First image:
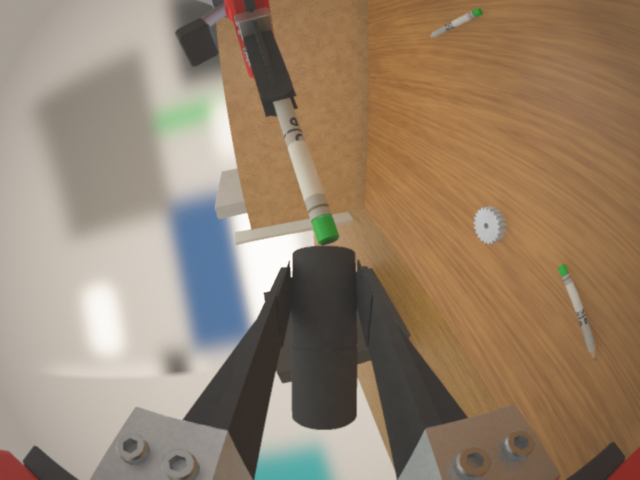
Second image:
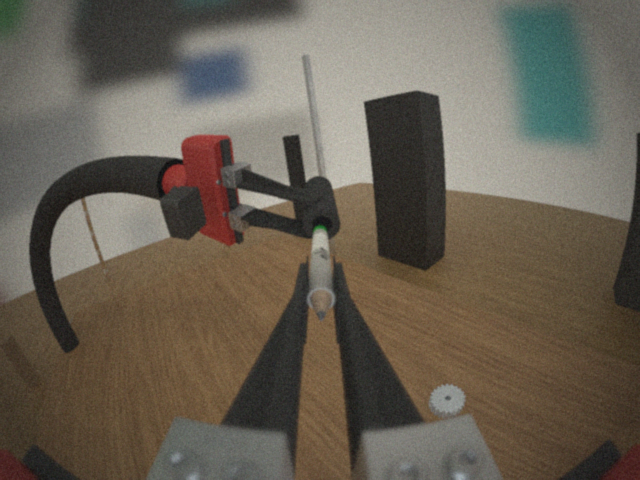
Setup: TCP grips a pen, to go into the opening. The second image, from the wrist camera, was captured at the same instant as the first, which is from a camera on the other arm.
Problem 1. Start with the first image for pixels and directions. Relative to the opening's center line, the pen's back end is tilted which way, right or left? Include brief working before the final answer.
Leading end at (329, 241)
50 mm back along its center line: (298, 149)
If it were straight, that would be at (327, 147)
The difference has a component of 29.2 px left
At about 1.98 px/mm, that's 29.2 / 1.98 = 14.7 mm
Its back end leans asin(14.7 / 50) = 17° that way, so its leading end points right
So: left

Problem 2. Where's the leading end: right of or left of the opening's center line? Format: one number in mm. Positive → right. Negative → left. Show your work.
Leading end at (329, 241), opening at (323, 253)
Gap along the axis ≈ 4.7 mm
Pushed straight in, it lands at (329, 252)
Its miss has a component of 5.8 px right
Scale that way ≈ 2.33 px/mm
Offset = 5.8 / 2.33 = 2.5 mm
So: 2.5

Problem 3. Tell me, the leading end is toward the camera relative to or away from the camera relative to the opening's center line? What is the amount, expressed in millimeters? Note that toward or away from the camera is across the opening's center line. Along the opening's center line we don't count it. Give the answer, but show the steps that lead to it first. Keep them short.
The first image: leading end at (329, 241), opening at (323, 253)
The second image: leading end at (320, 232), opening at (322, 225)
Let g be the gap along the axis, d the offset away from the first image's camera, and s the offset to the right in the first image
s ≈ 2.5 mm
In the first image it looks 5.0 mm out along the axis: 0.97 g - 0.23 d = 5.0
In the second image it looks -1.8 mm across the axis (right is positive): 0.99 d - 0.11 s = -1.8
Solving: g = 4.8 mm, d = -1.5 mm
So: toward, 1.5 mm

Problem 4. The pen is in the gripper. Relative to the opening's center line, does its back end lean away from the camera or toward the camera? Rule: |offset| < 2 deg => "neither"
toward
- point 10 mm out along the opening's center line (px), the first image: (323, 231)
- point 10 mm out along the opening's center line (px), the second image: (322, 232)
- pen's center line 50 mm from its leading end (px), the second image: (320, 255)
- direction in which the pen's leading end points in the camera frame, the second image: [0.00, -0.28, 0.96]
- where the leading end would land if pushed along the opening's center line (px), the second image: (319, 228)
